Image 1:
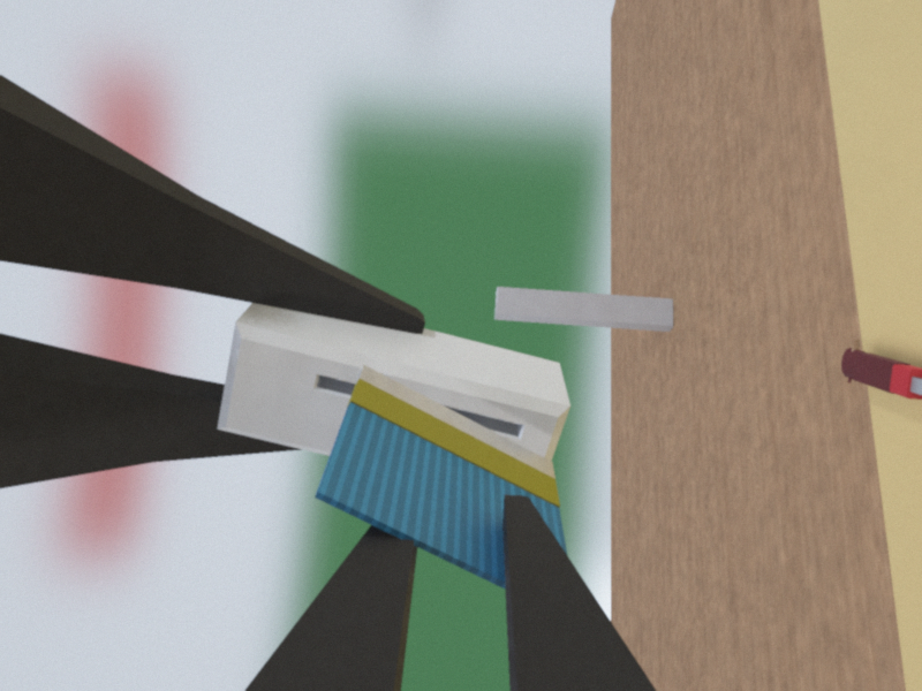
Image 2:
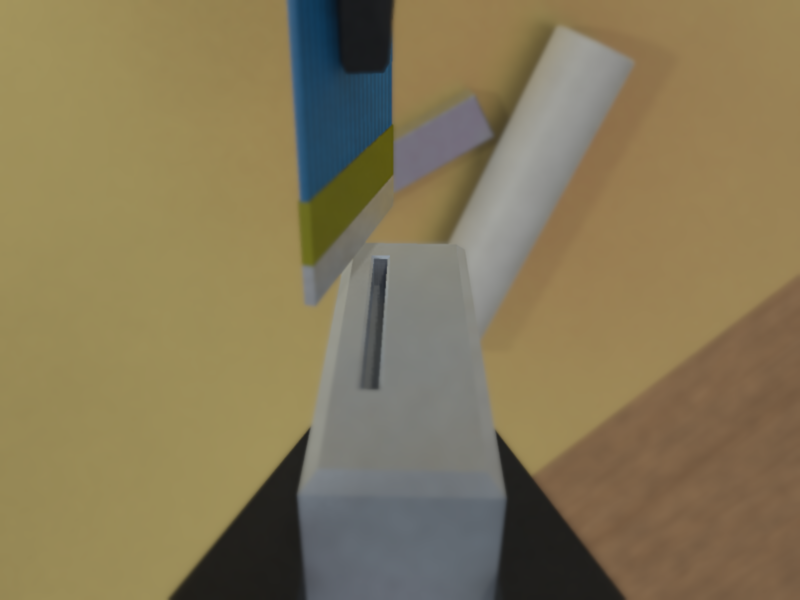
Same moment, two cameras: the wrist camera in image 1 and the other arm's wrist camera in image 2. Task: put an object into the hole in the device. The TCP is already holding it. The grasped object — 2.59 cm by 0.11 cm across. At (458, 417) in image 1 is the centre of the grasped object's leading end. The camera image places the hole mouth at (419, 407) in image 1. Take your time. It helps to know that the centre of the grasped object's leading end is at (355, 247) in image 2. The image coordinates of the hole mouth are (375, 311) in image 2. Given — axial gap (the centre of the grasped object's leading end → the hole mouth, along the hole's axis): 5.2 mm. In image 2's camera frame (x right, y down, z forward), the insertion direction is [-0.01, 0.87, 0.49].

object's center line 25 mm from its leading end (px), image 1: (451, 539)
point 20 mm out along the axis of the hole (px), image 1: (406, 490)
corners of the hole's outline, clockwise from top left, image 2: (373, 256), (387, 256), (378, 387), (359, 387)
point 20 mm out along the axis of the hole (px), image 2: (374, 120)
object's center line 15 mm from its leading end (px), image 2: (352, 105)
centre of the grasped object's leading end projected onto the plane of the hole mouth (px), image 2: (356, 290)
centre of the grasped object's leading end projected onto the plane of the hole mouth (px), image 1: (459, 399)
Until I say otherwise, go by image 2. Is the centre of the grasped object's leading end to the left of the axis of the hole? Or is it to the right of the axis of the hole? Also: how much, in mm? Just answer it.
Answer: left, 2.0 mm
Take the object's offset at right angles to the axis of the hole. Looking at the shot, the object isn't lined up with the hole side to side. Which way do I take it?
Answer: Right
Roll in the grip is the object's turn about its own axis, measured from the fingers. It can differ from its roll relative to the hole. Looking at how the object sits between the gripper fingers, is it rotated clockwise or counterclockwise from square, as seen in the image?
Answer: Clockwise
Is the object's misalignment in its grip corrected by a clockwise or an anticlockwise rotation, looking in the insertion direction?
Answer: Anticlockwise
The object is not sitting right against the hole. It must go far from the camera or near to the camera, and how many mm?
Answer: Near to the camera, by 4.7 mm.
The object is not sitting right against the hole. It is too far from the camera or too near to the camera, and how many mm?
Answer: Too far from the camera, by 4.7 mm.
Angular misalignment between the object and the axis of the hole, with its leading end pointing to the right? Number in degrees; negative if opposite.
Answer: 0
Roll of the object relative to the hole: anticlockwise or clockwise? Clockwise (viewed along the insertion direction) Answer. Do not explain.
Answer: clockwise
